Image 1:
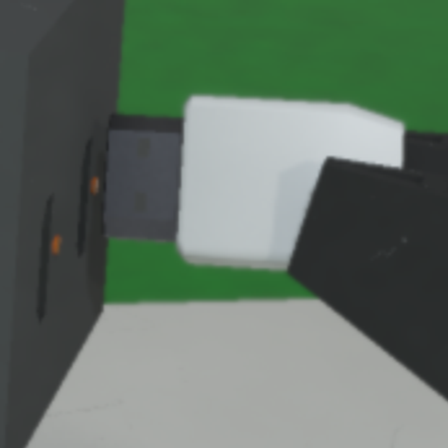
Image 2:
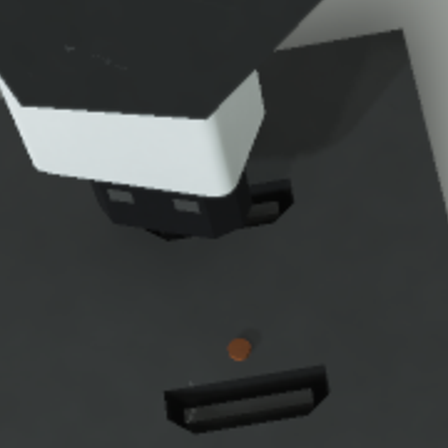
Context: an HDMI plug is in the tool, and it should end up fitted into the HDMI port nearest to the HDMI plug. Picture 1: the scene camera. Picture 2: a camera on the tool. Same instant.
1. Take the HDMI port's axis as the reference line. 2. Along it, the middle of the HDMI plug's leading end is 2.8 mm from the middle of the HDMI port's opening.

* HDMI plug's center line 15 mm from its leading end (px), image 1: [238, 182]
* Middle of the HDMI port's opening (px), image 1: [83, 200]
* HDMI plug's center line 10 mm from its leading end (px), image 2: [146, 132]
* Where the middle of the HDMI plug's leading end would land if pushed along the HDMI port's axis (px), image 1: [83, 171]
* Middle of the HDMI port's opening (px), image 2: [217, 211]
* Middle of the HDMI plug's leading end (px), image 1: [107, 174]
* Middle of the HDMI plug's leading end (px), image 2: [172, 213]
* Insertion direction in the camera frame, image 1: [-0.95, -0.11, 0.28]

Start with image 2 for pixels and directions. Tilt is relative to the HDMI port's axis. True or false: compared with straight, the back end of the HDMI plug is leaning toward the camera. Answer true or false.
false
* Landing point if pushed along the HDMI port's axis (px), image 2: [176, 233]
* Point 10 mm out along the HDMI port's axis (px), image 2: [204, 136]

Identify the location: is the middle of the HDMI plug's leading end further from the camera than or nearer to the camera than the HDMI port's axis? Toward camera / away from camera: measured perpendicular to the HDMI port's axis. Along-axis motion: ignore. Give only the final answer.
Nearer

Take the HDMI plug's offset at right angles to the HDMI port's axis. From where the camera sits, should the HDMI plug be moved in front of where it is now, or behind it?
behind

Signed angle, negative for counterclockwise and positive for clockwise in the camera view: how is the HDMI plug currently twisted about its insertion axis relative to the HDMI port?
25°

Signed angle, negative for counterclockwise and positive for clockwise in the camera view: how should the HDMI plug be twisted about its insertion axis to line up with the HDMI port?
-25°

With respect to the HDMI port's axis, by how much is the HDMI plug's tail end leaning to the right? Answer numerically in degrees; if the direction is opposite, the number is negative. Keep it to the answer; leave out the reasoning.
-3

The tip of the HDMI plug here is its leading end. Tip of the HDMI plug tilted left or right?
Right
